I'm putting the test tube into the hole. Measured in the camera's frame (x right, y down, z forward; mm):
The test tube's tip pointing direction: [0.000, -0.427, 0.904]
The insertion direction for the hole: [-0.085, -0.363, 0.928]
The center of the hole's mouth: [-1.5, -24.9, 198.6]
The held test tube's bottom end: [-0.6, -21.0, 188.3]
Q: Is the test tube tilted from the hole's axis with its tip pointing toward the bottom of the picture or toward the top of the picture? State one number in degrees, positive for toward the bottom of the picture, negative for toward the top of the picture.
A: -4
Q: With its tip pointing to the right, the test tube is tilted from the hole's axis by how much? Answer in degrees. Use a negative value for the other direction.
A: 5
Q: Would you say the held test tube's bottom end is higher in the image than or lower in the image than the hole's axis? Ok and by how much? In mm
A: 0 mm
